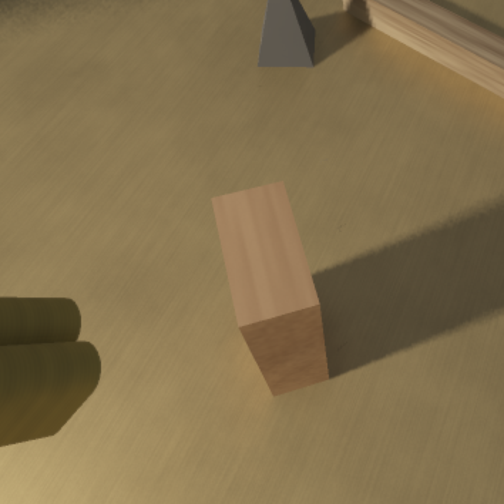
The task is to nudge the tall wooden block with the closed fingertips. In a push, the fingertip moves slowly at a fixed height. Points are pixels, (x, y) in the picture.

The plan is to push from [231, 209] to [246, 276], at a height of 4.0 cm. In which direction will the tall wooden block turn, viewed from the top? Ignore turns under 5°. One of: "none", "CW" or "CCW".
CCW
